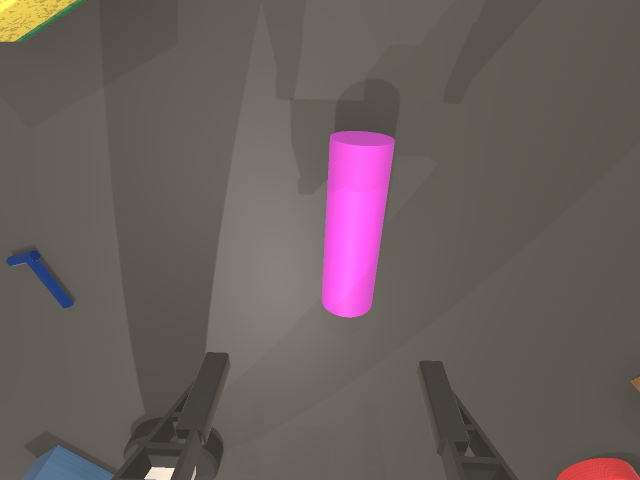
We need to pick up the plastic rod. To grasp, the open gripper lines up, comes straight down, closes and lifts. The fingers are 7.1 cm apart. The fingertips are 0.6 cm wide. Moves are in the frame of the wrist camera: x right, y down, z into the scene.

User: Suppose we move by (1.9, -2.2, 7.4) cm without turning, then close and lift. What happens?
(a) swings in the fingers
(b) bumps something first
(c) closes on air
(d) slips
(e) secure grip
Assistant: d

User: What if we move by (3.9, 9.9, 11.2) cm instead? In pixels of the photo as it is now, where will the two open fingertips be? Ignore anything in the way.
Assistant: (326, 445) and (427, 450)

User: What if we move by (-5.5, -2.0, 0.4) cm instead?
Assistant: (92, 305) and (272, 312)

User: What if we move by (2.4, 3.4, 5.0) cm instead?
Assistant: (299, 391) and (436, 397)

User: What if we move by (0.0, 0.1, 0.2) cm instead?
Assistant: (231, 361) and (416, 368)

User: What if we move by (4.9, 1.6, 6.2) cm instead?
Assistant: (345, 350) and (474, 355)

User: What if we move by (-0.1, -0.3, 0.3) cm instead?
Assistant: (230, 350) and (413, 357)

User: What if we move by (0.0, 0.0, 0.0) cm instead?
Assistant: (230, 358) and (417, 366)

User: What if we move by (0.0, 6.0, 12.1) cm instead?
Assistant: (273, 385) and (370, 389)
